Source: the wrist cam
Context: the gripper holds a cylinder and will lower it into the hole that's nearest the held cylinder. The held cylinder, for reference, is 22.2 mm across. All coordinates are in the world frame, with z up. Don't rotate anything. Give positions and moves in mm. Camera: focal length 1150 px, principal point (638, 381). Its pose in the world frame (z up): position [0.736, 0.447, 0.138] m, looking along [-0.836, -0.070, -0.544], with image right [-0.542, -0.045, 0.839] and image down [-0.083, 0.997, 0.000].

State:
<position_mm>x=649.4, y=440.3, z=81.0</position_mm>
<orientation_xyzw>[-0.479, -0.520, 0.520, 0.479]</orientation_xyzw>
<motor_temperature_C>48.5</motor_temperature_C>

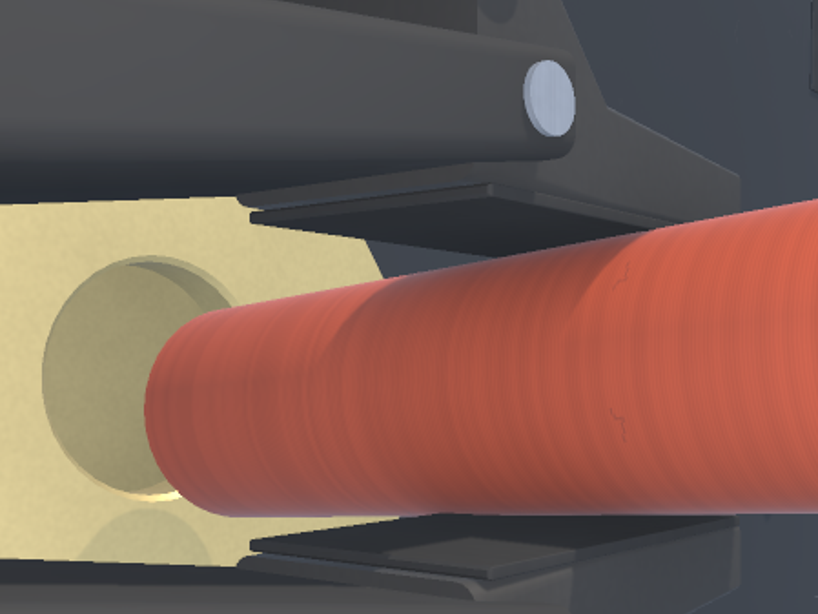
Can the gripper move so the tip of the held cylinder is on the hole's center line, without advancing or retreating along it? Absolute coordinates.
x=651.1, y=436.7, z=81.0
